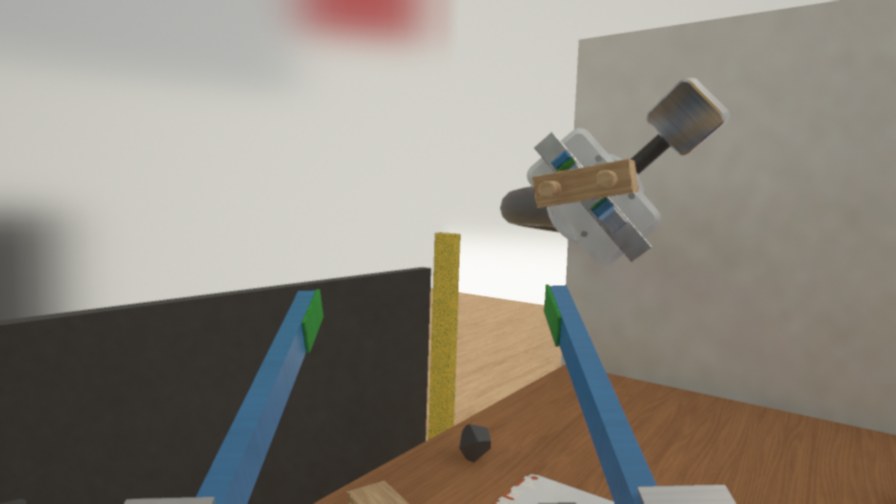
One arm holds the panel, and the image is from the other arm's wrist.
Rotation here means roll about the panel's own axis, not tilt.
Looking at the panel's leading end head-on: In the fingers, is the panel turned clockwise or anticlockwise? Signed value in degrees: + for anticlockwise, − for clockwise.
-31

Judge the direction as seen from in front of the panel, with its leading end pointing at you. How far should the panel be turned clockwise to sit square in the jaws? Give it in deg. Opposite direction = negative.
-31
